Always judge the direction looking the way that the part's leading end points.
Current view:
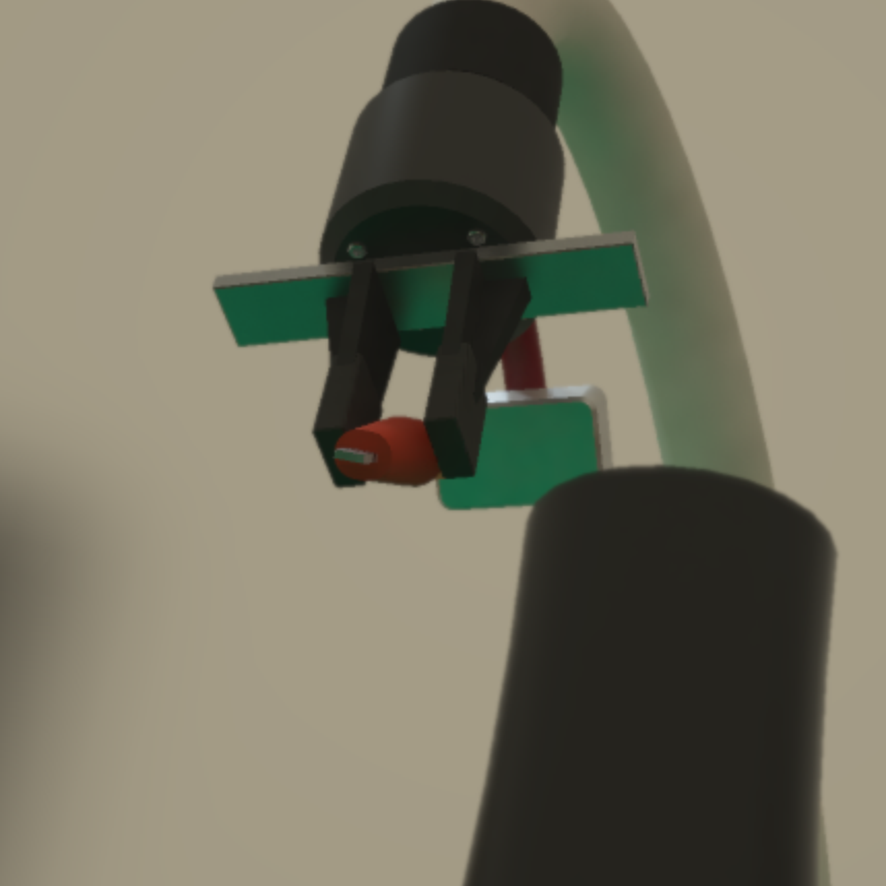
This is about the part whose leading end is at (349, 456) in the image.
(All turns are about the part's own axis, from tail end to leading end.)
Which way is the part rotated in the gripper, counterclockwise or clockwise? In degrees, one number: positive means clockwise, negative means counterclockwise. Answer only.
-14.9
